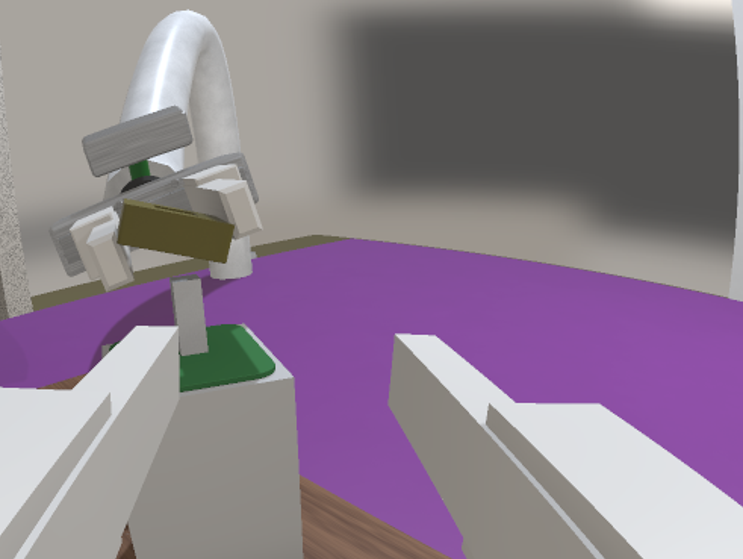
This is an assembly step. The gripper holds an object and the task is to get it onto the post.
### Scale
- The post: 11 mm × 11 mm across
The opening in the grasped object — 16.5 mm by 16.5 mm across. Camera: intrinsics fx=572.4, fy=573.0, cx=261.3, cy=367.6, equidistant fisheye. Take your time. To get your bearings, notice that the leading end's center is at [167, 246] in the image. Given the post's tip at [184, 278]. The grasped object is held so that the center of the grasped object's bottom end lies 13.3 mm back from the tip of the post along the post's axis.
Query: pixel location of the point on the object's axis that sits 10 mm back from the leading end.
[173, 221]

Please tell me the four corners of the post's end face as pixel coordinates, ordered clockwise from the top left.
[169, 277], [196, 273], [200, 278], [172, 282]

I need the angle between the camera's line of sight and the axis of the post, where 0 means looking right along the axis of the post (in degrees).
79 degrees

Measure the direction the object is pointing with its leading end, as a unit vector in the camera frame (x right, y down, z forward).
[-0.23, 0.93, 0.28]

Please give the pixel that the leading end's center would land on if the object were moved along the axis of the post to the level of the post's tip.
[171, 279]

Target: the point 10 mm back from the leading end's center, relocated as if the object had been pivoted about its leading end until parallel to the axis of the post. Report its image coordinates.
[165, 221]

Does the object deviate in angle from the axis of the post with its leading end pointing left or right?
left

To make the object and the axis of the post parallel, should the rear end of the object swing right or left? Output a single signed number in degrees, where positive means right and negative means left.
-18

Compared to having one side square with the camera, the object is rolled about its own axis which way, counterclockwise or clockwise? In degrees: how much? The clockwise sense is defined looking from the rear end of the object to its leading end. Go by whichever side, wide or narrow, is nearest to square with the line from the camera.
counterclockwise, 6 degrees

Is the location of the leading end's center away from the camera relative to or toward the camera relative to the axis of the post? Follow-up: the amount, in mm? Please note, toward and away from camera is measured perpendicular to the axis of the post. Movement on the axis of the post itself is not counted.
Unclear from this view: somewhere between 6.0 mm toward and 7.0 mm away. A closer look or another angle would help.
